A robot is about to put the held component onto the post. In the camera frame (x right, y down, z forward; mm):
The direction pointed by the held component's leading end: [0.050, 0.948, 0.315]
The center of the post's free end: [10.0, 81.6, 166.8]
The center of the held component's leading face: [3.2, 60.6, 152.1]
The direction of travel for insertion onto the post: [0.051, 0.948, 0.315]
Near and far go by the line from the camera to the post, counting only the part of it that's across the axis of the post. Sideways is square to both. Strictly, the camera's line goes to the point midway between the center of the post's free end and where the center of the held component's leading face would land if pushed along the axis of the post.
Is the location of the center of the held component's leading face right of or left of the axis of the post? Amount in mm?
5 mm left

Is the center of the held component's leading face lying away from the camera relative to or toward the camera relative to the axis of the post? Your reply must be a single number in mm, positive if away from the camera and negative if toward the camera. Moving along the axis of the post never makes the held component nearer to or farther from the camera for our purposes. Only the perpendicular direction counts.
-7

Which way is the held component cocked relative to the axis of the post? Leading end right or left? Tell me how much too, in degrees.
0°
